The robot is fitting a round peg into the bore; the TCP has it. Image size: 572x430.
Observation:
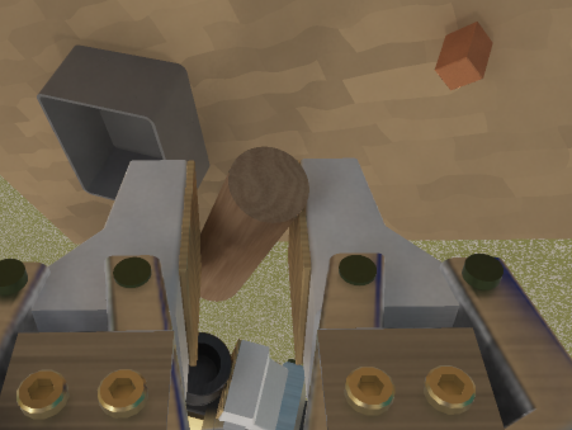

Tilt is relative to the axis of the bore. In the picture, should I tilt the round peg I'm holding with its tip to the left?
No
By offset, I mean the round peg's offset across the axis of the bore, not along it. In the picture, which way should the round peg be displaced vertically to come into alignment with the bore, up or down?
Down
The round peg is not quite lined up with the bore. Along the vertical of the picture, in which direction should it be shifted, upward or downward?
Downward
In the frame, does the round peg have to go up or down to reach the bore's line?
It has to go down in the frame.
